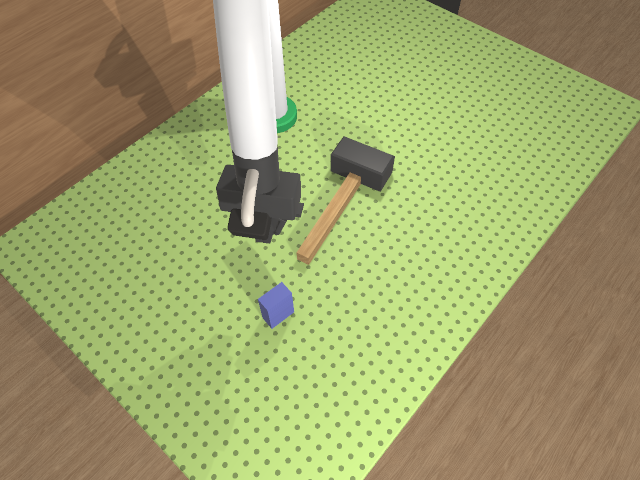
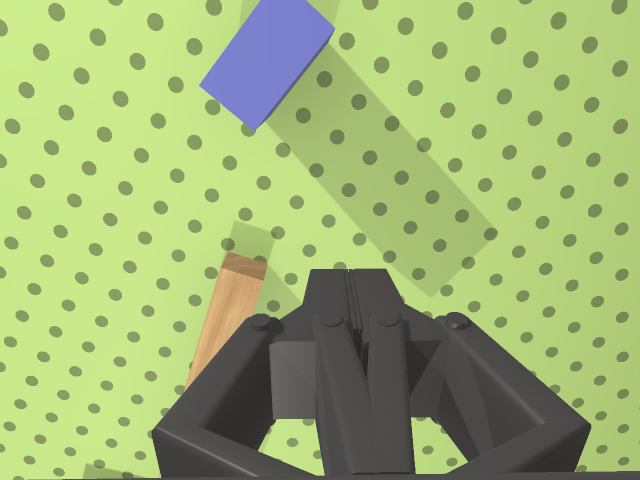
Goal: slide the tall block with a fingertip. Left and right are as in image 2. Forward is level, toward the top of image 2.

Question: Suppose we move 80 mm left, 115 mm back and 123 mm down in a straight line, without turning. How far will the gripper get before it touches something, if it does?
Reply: About 137 mm
